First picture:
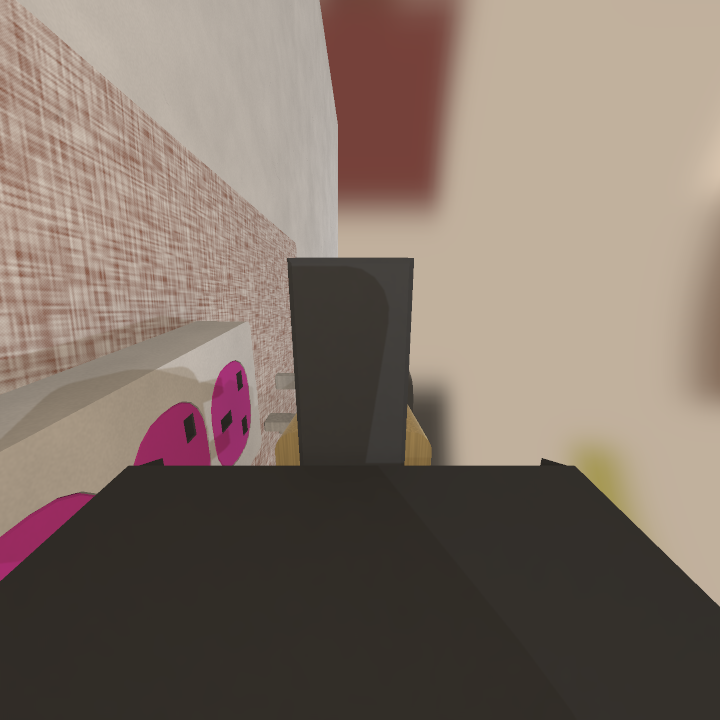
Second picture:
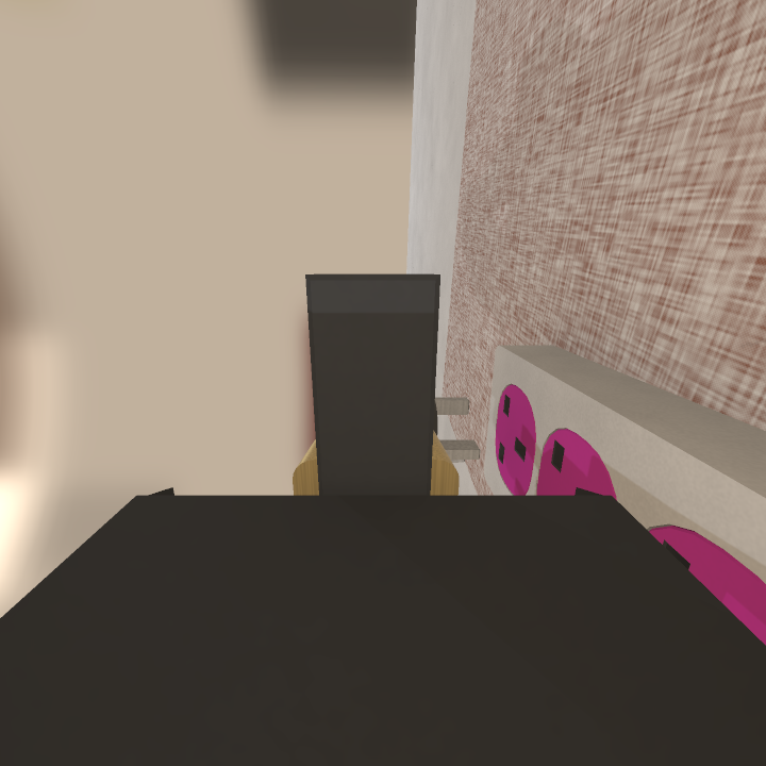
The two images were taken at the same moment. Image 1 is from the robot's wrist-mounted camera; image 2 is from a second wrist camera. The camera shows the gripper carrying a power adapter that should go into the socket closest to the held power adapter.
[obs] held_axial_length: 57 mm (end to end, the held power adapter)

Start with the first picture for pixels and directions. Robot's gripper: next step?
It's lined up and straight, so push it straight in.
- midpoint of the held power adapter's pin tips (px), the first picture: (272, 413)
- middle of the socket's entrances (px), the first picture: (234, 412)
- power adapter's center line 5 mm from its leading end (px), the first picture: (283, 413)
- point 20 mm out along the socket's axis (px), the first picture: (281, 413)
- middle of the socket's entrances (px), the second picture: (512, 439)
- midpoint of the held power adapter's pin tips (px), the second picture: (472, 440)
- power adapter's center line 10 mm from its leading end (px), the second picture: (447, 440)
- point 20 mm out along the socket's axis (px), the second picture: (462, 440)
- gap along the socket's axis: 16 mm
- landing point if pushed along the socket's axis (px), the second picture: (512, 440)
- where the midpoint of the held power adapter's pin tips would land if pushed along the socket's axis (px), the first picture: (234, 413)
